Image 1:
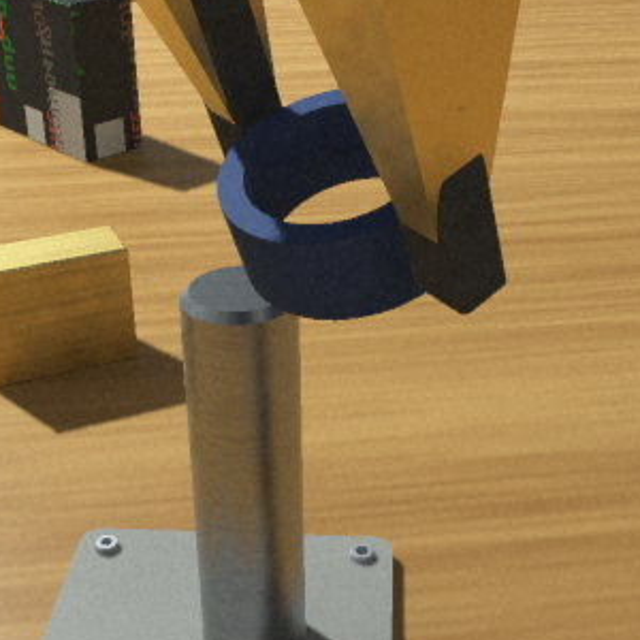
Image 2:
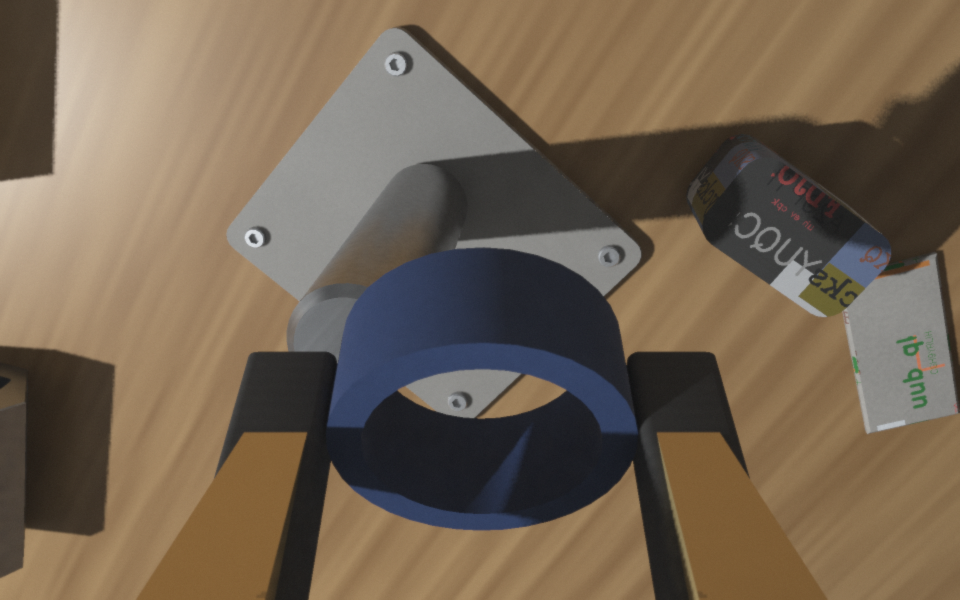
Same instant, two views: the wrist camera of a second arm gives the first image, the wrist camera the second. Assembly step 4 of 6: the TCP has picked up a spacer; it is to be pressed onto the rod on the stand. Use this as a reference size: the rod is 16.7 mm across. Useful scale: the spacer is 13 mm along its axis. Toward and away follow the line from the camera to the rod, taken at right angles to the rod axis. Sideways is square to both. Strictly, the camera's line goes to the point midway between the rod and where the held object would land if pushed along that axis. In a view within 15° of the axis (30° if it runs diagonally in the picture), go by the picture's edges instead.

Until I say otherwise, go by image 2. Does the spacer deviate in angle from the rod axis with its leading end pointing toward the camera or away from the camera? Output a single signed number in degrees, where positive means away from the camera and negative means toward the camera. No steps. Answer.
-18
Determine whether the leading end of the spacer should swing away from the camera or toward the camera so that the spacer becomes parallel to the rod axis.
away
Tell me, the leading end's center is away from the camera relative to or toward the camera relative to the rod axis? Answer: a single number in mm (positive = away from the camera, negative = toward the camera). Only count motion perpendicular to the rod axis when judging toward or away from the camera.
-12
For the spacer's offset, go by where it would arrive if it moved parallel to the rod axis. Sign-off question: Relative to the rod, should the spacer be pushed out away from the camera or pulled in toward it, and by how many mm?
Out away from the camera, 12 mm
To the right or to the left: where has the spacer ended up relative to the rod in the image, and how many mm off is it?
To the right, 14 mm
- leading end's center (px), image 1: [357, 236]
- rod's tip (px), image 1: [238, 287]
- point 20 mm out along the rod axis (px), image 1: [232, 151]
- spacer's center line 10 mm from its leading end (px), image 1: [339, 175]
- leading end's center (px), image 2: [481, 351]
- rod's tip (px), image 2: [348, 349]
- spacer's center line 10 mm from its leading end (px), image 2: [481, 427]
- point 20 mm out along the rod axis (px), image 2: [301, 436]
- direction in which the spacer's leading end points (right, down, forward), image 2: [0.00, -0.69, 0.73]
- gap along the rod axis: 12 mm
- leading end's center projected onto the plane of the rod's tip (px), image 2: [490, 306]
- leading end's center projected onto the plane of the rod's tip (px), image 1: [357, 321]
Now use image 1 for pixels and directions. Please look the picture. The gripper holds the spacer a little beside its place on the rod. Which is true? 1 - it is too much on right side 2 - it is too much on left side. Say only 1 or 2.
1
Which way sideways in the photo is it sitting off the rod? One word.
right
